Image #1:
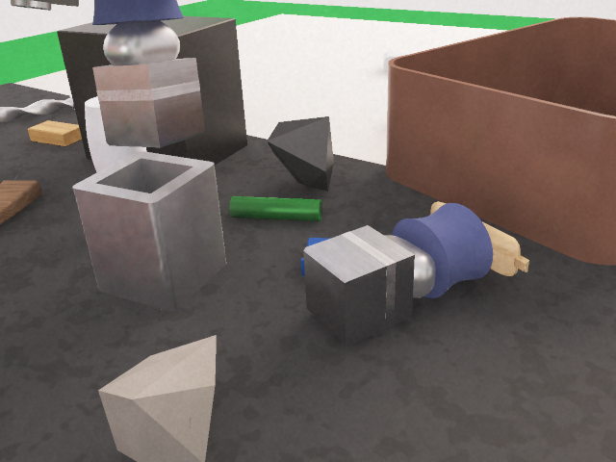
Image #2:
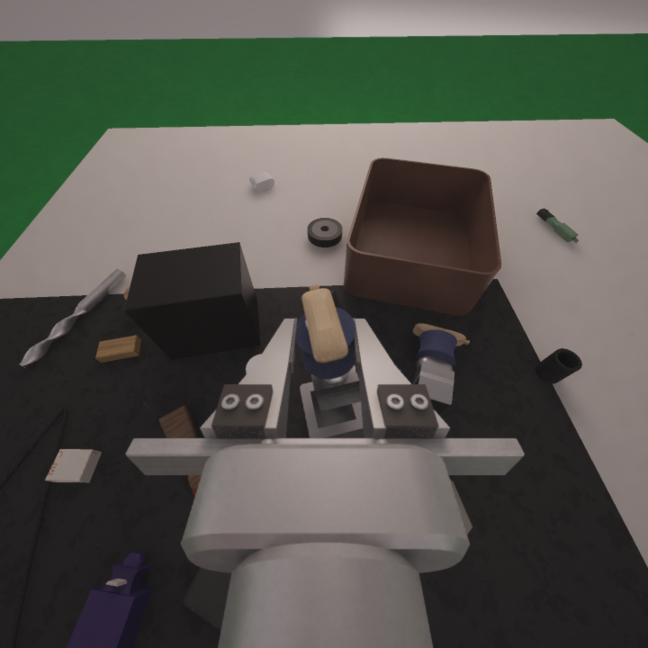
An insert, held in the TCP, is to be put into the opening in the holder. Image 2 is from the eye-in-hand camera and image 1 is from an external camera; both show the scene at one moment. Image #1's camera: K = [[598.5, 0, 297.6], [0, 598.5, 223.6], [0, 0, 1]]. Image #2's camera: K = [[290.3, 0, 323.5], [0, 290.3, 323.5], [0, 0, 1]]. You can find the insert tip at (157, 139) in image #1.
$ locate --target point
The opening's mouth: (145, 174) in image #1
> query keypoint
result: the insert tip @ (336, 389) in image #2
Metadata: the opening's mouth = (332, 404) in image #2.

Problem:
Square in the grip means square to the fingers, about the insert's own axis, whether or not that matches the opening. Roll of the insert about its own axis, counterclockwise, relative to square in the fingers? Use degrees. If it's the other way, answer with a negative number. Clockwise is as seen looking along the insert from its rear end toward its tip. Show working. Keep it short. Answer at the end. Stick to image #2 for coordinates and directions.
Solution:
Across its tip, its midline runs from (318, 393) to (354, 385)
Square in the fingers, that would run from (318, 390) to (355, 388)
So it's rolled about 11° counterclockwise
=> +11
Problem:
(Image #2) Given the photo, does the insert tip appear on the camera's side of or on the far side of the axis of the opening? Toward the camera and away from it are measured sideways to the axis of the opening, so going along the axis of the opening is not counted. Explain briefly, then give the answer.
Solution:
Image #2: tip at (336, 389), opening at (332, 404)
Image #1: tip at (157, 139), opening at (145, 174)
Let g be the gap along the axis, d the offset away from image #2's camera, and s the offset to the right in image #2
s ≈ 1.8 mm
In image #2 it looks 9.8 mm out along the axis: 0.32 g + 0.95 d - 0.01 s = 9.8
In image #1 it looks 11.7 mm out along the axis: 0.93 g + 0.17 d - 0.33 s = 11.7
Solving: g = 12.1 mm, d = 6.3 mm
=> Far side
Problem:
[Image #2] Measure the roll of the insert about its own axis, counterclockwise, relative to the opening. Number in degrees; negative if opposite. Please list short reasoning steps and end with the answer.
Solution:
Across its tip, its midline runs from (318, 393) to (354, 385)
Matched to the opening, that would run from (318, 394) to (354, 384)
So it's rolled about 2° clockwise
=> -2
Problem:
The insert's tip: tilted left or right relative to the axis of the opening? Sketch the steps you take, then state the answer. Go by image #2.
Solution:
Tip at (336, 389)
50 mm back along its center line: (327, 343)
If it were straight, that would be at (340, 352)
The difference has a component of 13.9 px left
At about 1.98 px/mm, that's 13.9 / 1.98 = 7.0 mm
Its rear end leans asin(7.0 / 50) = 8° that way, so its tip points right
=> Right
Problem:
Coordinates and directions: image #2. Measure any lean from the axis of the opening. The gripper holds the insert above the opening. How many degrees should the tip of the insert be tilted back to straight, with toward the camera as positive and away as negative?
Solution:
-6°
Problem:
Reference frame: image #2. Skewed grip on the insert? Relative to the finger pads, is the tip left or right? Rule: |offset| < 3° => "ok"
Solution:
Right
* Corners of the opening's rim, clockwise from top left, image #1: (95, 183), (140, 158), (193, 166), (150, 193)
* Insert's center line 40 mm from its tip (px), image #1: (139, 24)
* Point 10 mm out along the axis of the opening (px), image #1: (140, 149)
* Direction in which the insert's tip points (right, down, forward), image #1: [0.08, 0.95, 0.32]
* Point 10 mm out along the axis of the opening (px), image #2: (332, 399)
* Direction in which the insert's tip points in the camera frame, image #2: [0.13, 0.64, 0.76]
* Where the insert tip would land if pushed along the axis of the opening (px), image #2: (336, 396)
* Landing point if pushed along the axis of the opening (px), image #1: (162, 170)
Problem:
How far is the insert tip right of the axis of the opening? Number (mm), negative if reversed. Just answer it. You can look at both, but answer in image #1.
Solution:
+6.4
